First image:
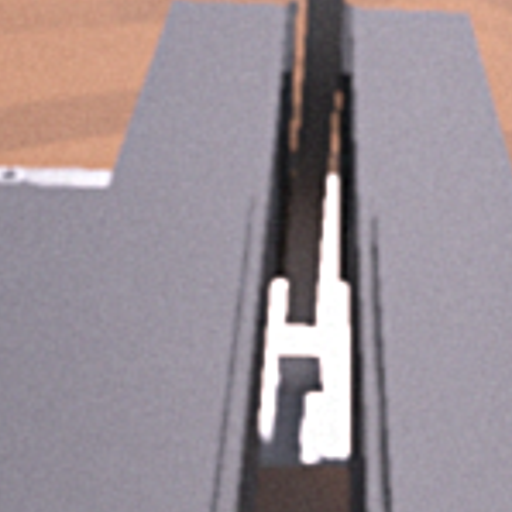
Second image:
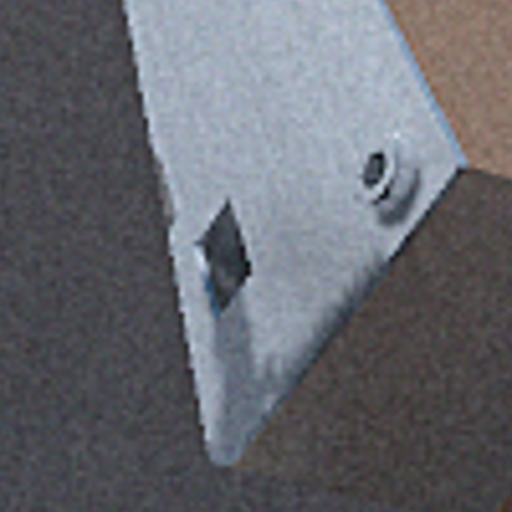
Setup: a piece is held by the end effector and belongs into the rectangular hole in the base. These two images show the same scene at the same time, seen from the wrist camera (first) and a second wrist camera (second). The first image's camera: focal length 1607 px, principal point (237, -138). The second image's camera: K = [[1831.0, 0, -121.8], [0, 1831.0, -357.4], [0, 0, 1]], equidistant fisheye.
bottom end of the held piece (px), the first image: (300, 310)
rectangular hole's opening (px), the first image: (300, 373)
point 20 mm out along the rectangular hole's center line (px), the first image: (306, 202)
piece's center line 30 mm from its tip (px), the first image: (320, 58)
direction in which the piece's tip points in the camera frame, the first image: [-0.06, 0.96, 0.27]
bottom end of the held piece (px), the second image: (154, 204)
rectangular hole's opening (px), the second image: (222, 259)
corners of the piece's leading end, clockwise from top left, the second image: (160, 155), (177, 220), (148, 255), (132, 190)
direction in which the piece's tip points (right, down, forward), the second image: [0.88, 0.39, 0.26]
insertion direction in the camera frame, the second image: [0.90, 0.38, 0.20]
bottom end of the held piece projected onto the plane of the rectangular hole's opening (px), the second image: (211, 223)
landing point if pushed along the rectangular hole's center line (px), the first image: (299, 353)
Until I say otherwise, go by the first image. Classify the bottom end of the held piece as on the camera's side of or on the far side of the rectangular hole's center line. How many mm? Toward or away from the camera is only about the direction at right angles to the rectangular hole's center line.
far side, 4 mm
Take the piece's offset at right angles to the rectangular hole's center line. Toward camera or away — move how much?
4 mm toward the camera.
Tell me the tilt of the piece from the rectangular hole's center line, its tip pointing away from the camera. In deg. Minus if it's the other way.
3
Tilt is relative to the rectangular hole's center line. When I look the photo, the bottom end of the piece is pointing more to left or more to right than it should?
left
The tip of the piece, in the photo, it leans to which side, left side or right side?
left
